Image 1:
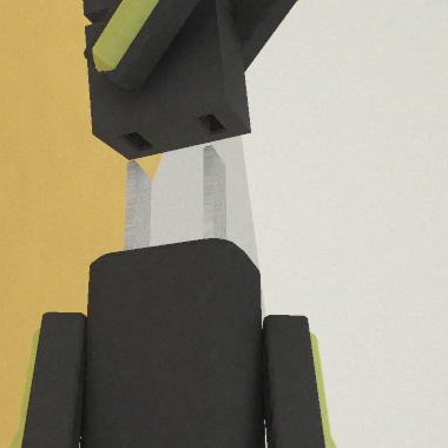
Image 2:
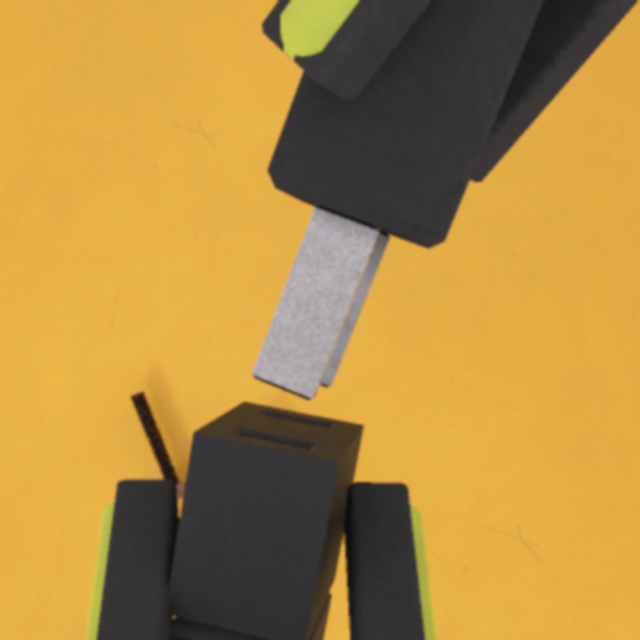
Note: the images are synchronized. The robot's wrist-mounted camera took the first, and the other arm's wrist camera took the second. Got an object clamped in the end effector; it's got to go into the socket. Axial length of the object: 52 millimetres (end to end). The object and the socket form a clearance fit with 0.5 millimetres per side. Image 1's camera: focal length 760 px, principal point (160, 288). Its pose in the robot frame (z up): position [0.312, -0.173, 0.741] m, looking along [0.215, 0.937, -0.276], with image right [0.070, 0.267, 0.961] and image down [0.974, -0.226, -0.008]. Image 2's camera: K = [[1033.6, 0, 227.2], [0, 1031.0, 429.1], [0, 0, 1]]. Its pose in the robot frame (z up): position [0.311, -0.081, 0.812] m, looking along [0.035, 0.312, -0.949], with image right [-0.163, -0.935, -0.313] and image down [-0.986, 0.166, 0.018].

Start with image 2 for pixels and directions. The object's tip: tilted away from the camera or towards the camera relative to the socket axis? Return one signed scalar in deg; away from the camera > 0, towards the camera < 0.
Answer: 0.1

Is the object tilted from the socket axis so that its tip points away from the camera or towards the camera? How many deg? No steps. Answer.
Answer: away, 0.1 degrees

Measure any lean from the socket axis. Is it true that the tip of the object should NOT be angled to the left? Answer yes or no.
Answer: yes

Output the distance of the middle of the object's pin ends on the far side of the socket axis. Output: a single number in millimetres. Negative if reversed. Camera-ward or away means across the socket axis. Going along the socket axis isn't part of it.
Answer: 0.0

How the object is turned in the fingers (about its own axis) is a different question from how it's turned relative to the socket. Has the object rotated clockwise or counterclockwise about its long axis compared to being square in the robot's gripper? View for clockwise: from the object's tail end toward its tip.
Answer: counterclockwise

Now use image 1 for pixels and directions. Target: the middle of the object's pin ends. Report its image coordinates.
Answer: (176, 161)

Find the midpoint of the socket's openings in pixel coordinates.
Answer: (173, 133)

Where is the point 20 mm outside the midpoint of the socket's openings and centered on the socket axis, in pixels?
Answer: (184, 256)

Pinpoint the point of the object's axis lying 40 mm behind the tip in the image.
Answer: (173, 414)

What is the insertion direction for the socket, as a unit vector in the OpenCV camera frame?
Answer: [-0.08, -0.98, 0.18]

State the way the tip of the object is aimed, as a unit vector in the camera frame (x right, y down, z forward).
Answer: [0.02, -0.94, 0.34]

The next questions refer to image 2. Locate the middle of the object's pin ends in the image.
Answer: (293, 383)

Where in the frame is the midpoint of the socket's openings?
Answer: (286, 428)

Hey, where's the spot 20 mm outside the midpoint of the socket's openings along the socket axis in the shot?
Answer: (320, 232)

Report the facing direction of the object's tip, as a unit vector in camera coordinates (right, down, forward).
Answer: [-0.35, 0.92, 0.21]

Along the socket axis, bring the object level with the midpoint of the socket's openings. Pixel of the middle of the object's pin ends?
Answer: (285, 428)

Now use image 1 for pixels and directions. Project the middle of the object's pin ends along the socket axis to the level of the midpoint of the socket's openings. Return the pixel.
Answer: (173, 133)
